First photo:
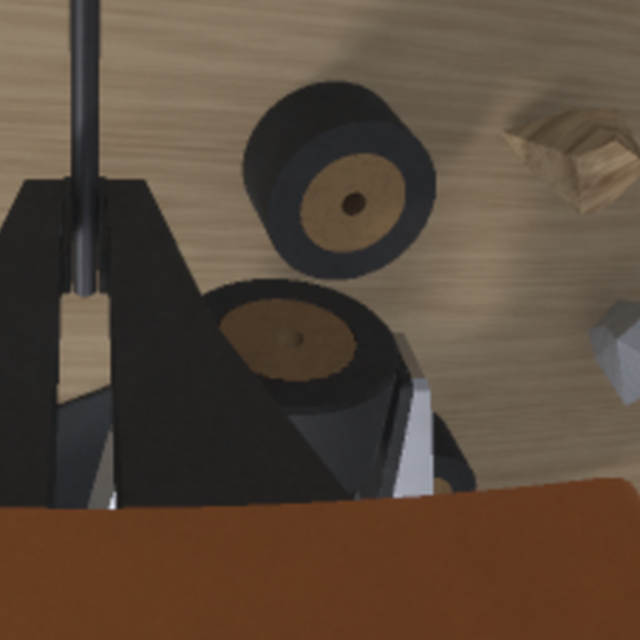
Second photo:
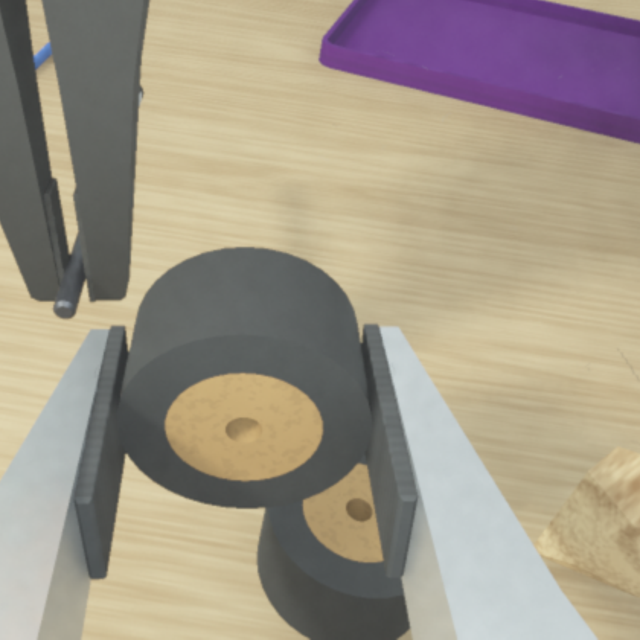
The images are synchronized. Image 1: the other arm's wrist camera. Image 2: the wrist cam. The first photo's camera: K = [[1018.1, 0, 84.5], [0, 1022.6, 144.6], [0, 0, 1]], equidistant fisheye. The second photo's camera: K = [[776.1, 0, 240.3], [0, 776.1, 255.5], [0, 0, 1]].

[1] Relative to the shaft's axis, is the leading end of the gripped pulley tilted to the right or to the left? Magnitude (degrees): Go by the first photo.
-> Right, 1 degree
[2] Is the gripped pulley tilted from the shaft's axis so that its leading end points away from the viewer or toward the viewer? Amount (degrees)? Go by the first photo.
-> Toward, 1 degree
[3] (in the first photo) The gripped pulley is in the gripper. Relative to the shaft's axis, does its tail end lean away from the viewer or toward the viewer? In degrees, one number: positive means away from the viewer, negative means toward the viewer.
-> 1
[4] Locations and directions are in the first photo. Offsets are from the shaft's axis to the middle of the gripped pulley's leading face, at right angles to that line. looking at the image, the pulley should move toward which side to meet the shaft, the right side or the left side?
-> the left side
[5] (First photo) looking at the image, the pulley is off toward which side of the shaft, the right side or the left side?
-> the right side
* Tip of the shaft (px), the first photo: x=84, y=292
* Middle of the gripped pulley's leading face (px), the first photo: x=287, y=337
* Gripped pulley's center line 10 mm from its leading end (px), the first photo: x=279, y=389
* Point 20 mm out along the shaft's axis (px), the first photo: x=84, y=400
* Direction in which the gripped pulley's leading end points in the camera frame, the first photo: [0.02, -0.91, -0.42]
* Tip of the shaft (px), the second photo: x=63, y=312
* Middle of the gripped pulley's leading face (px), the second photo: x=246, y=334
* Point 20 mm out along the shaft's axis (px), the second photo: x=37, y=399
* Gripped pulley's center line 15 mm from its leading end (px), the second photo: x=244, y=405
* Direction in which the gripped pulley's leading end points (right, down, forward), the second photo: [0.02, -0.59, 0.81]
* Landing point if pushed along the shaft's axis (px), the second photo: x=246, y=304
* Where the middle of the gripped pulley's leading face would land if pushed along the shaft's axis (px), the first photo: x=292, y=295
